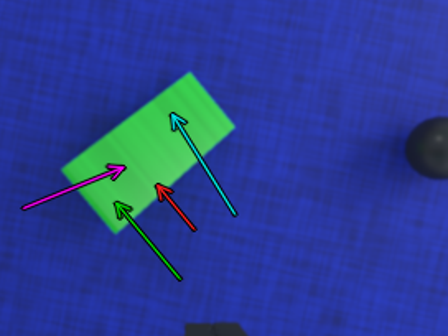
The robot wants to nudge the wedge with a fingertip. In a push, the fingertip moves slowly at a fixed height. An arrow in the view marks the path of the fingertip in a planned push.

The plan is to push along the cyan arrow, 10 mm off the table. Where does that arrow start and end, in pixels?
From (235, 214) to (172, 114)

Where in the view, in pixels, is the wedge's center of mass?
(137, 162)

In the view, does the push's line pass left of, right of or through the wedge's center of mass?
Right of it

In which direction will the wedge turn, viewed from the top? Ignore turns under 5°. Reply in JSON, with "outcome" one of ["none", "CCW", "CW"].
{"outcome": "CCW"}
